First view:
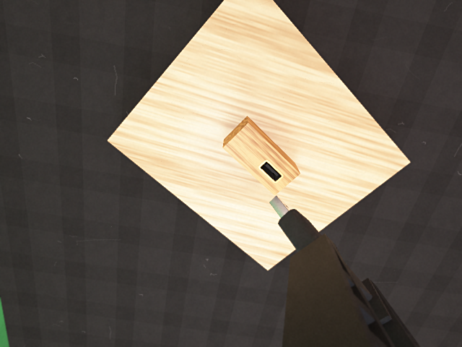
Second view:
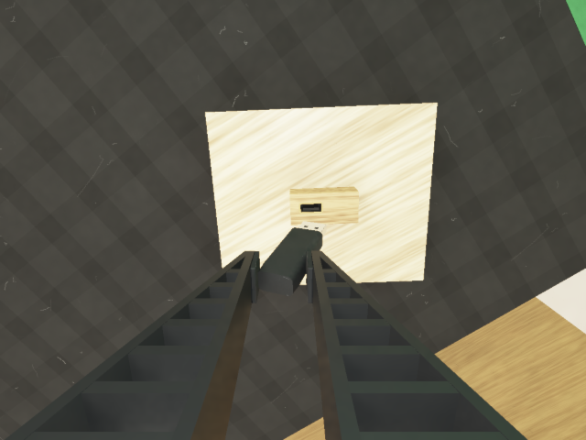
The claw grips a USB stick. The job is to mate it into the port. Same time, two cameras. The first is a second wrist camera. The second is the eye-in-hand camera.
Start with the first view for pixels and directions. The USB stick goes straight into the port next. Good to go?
No. Tilt the USB stick's rear end 17° to the left and 15° nearer to the camera, pivoting on its tip. Roll it 2° anticlockwise, as seen from its rear end. Then guide it straight in.
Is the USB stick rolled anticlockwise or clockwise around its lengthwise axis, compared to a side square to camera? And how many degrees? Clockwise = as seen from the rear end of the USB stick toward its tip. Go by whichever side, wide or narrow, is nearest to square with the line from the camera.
9° anticlockwise
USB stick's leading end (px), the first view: (279, 204)
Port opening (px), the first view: (271, 171)
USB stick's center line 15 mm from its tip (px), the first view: (297, 226)
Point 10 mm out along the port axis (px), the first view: (273, 179)
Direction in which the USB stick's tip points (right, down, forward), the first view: [-0.34, -0.52, 0.79]
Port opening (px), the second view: (311, 207)
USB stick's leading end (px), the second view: (314, 226)
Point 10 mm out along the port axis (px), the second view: (311, 212)
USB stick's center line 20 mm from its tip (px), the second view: (301, 245)
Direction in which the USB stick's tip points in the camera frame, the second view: [0.36, -0.41, 0.84]
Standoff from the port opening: 36.1 mm
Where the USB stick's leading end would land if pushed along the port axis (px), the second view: (311, 207)
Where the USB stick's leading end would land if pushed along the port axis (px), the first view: (270, 171)
